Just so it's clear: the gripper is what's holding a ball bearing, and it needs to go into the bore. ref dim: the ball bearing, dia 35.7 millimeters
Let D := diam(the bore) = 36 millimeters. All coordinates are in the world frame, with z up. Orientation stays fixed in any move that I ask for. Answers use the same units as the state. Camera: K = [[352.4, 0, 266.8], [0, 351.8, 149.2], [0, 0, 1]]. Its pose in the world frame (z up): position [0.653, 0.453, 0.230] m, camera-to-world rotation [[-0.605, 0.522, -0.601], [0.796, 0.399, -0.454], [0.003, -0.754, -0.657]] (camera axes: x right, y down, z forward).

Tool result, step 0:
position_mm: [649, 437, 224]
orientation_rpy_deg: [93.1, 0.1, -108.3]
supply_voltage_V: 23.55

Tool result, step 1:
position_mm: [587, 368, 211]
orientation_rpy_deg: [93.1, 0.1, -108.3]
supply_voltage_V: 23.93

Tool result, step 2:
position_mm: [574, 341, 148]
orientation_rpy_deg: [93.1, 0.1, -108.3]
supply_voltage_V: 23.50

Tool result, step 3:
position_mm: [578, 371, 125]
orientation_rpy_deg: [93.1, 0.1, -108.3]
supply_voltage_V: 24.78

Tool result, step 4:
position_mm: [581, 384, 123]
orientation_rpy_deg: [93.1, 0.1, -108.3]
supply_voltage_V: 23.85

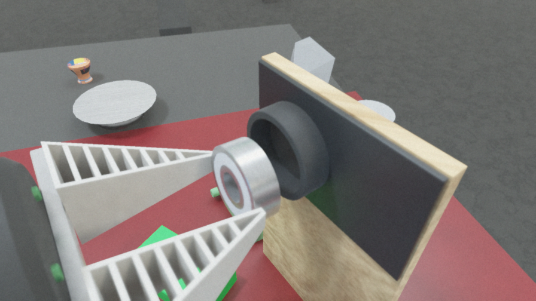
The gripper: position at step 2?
[574, 341, 148]
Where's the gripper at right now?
[581, 384, 123]
